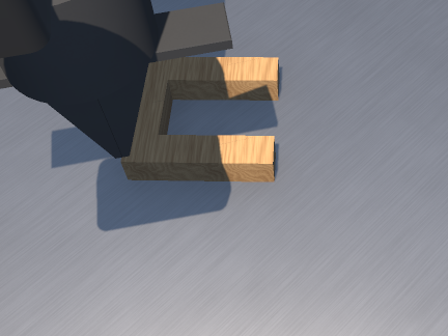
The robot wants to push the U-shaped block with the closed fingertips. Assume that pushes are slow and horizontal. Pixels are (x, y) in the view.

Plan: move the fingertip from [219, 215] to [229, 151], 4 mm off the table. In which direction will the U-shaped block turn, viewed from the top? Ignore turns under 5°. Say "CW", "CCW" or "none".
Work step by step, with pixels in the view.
In the view, it goes mostly up.
The center of mass is at [195, 116]. Projected to the push's height, it's at [196, 122].
The push's line passes right of the center of mass.
Pushing up, right of the center of mass, turns it counterclockwise.
Answer: CCW
